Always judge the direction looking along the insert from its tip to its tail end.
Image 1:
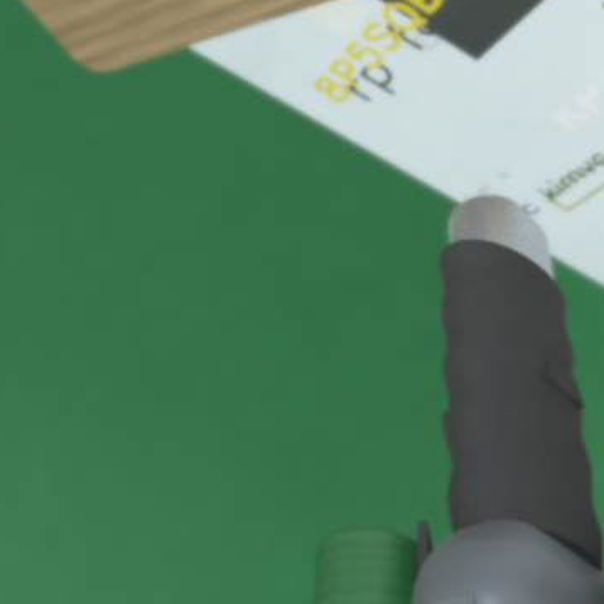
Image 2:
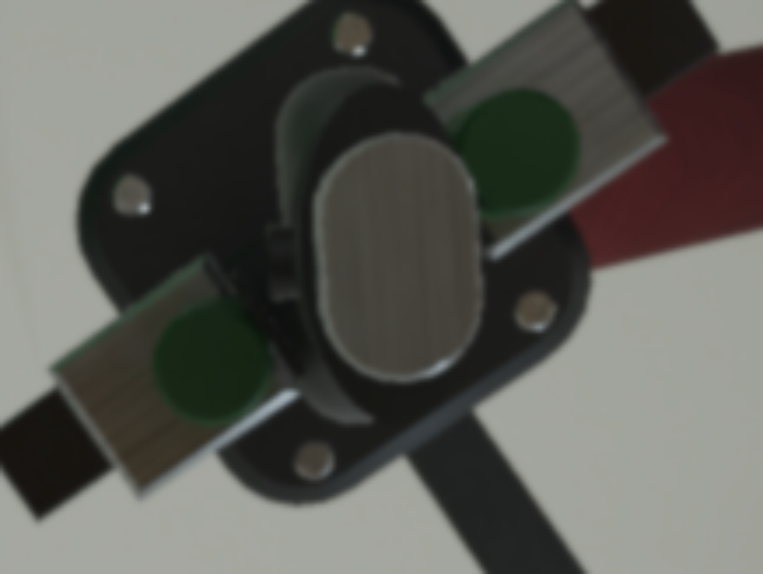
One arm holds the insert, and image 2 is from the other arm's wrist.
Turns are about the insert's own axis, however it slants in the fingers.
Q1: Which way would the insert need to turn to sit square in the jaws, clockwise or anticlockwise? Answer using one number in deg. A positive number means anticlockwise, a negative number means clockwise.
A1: 30
